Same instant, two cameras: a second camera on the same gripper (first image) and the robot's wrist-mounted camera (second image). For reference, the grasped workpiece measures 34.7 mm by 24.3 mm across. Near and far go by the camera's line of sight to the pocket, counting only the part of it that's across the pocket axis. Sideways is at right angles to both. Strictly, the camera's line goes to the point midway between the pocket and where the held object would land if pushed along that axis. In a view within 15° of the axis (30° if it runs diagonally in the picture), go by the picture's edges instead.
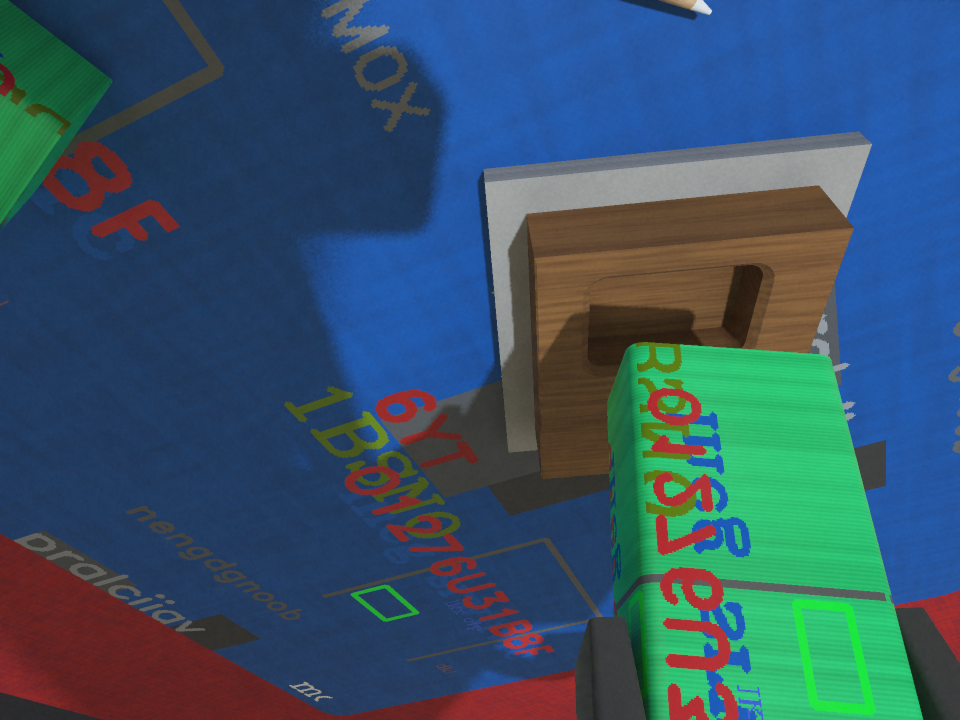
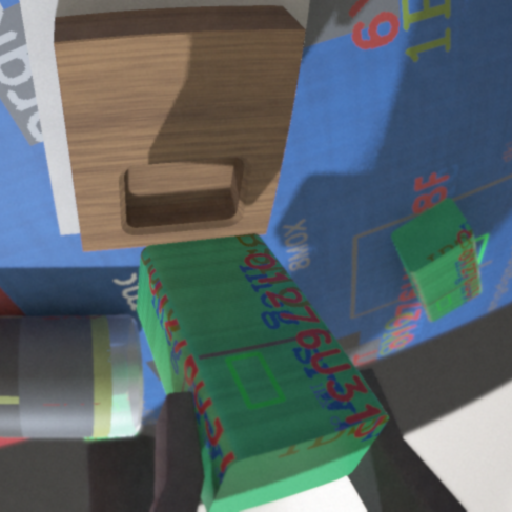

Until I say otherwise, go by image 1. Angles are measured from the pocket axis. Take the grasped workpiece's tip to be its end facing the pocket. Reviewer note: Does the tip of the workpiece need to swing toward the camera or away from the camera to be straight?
The tip needs to swing 9° away from the camera.
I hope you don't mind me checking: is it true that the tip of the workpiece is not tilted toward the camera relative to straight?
No
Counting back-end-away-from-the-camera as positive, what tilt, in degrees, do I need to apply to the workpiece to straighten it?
-9 degrees
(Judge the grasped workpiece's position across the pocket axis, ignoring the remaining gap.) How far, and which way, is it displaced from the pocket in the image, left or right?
2.4 mm right
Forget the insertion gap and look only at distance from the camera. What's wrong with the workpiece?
Too close to the camera.
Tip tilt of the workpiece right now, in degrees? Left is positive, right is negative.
-12°
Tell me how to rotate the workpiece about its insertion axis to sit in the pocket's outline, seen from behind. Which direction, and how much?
Counterclockwise, 6 degrees
